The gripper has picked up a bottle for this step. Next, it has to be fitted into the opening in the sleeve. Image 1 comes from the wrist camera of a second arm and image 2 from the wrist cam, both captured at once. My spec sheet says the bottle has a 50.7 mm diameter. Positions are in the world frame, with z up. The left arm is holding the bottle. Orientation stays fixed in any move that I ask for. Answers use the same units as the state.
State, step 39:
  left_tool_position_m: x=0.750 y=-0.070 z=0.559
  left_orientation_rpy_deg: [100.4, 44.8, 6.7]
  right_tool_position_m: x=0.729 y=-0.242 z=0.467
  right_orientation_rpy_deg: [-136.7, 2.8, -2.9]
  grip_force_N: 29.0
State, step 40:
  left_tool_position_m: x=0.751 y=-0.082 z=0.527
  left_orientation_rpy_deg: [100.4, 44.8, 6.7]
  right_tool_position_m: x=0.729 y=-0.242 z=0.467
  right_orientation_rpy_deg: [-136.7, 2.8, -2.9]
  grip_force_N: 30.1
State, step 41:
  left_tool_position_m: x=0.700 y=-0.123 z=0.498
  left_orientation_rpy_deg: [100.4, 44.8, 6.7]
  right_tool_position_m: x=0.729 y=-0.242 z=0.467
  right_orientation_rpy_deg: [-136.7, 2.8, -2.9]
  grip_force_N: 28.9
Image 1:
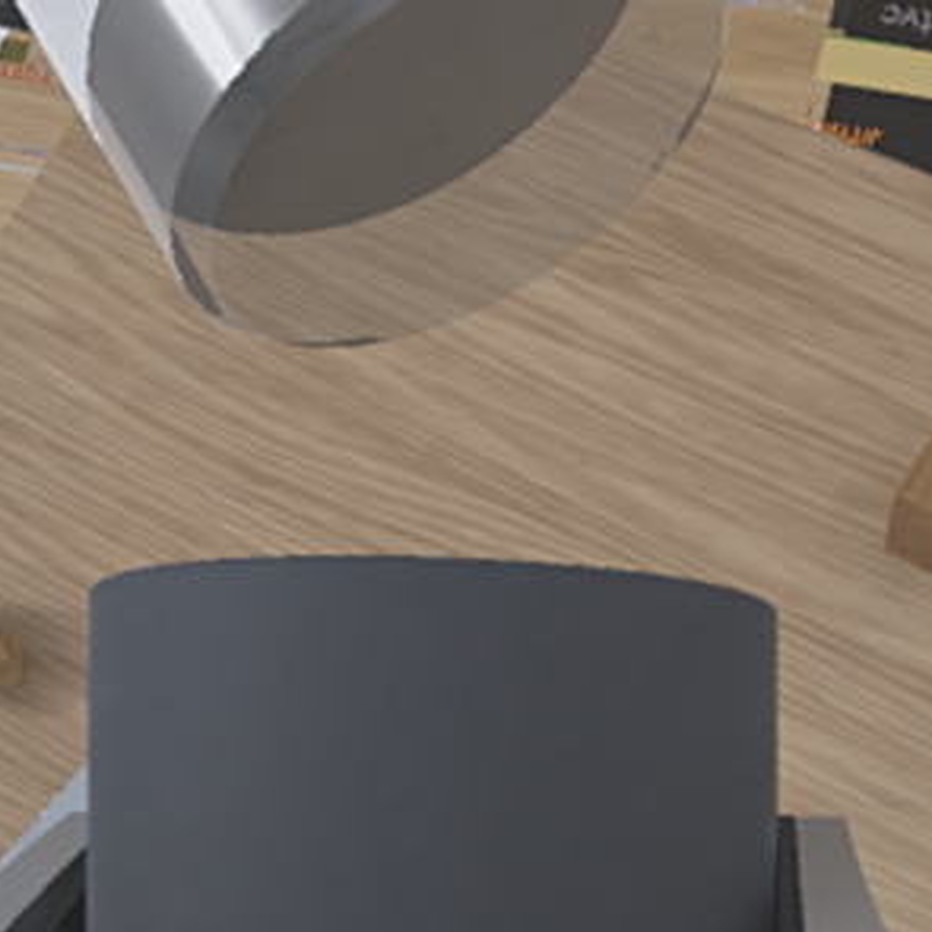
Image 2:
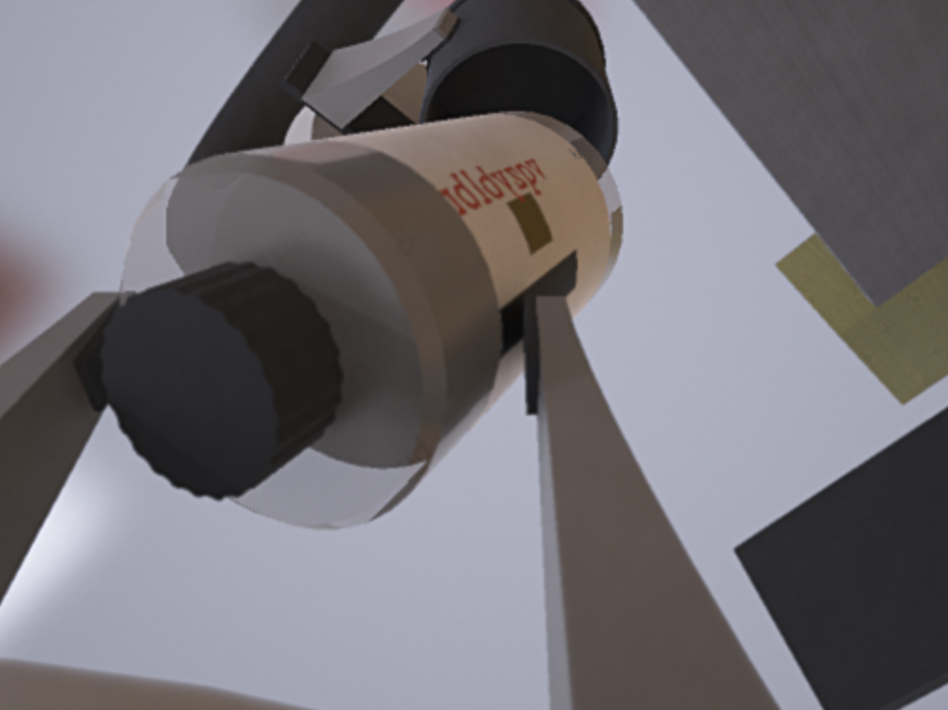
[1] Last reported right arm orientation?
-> [-136.7, 2.8, -2.9]
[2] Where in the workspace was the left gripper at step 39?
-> x=0.750 y=-0.070 z=0.559
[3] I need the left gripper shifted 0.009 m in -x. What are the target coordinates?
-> x=0.691 y=-0.123 z=0.498
